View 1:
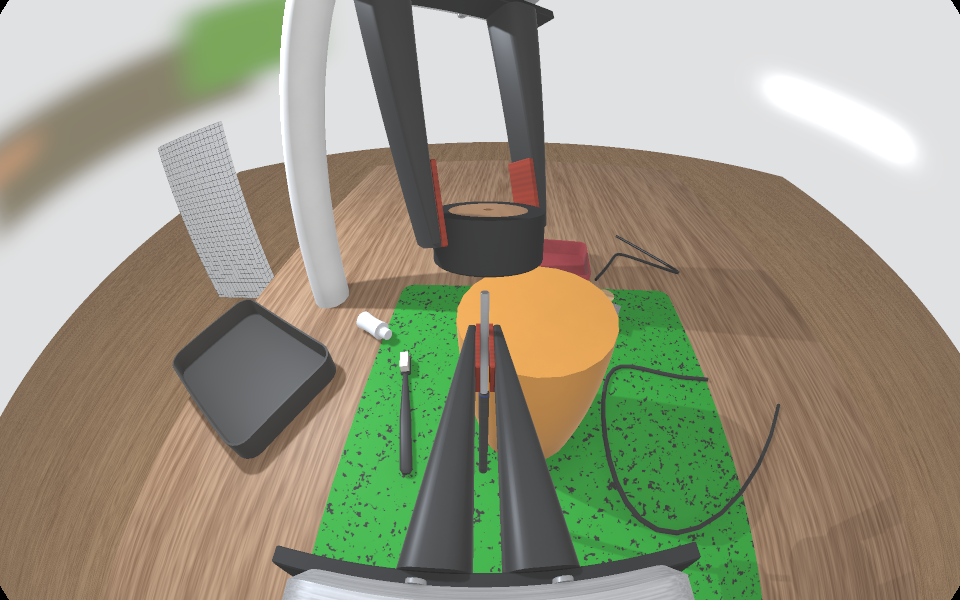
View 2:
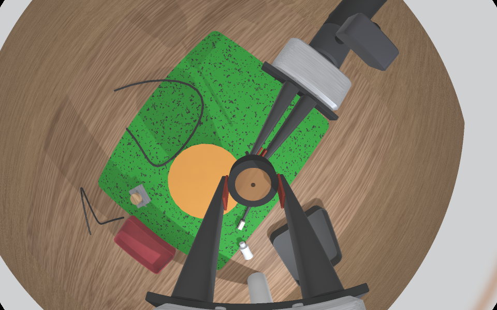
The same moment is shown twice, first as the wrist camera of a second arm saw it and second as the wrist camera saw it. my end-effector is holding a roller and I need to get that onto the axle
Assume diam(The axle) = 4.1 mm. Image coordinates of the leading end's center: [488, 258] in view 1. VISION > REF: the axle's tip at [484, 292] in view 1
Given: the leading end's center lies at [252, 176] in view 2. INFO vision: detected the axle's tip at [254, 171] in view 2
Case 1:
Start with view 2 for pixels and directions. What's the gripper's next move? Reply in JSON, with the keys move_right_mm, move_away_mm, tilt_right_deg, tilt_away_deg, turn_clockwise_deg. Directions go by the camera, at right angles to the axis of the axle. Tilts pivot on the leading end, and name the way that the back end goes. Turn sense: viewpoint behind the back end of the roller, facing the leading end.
{"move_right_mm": 3.4, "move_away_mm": -0.9, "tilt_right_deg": 5, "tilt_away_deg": -4, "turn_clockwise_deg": 0}
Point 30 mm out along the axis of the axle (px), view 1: [485, 228]
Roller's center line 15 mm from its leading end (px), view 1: [488, 225]
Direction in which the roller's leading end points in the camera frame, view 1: [0.00, 0.91, 0.42]
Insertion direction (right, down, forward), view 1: [0.00, 0.86, 0.51]
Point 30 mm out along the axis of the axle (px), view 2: [256, 178]
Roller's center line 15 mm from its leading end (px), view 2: [252, 182]
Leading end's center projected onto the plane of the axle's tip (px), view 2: [251, 172]
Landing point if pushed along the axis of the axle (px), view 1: [487, 288]
